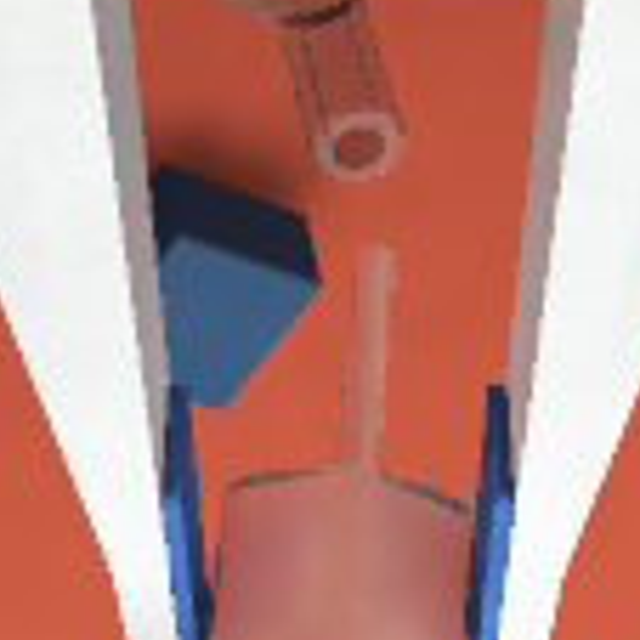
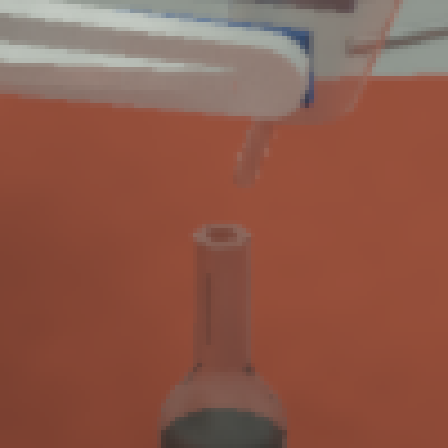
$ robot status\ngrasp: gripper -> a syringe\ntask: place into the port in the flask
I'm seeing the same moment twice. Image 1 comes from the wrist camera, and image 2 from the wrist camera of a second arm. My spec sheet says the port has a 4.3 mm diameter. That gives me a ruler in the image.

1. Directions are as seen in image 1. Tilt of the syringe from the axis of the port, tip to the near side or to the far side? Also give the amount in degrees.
17° to the near side

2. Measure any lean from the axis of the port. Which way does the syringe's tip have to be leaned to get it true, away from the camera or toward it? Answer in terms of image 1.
Away

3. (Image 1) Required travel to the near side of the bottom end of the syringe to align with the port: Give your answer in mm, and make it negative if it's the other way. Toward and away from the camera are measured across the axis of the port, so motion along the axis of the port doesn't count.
2.9

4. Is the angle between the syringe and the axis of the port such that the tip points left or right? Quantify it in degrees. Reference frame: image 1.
20° right

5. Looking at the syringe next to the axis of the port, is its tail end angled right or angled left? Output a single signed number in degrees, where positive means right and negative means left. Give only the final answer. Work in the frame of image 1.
-20
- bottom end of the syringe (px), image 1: [376, 252]
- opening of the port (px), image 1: [359, 148]
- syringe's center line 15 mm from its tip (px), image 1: [358, 430]
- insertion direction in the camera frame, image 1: [-0.18, -0.80, 0.57]
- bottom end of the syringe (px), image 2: [242, 180]
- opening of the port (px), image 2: [221, 235]
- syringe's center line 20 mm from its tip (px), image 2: [284, 78]
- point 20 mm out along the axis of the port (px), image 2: [221, 101]
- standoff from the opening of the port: 8.8 mm
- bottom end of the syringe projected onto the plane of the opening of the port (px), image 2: [242, 238]
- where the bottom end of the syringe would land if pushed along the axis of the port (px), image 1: [356, 178]

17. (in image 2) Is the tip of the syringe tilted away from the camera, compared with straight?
Yes

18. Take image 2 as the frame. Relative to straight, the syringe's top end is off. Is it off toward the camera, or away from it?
toward

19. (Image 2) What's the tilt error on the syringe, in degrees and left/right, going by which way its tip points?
15° left

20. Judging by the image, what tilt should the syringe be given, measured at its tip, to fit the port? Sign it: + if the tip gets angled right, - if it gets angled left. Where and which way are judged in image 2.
15°
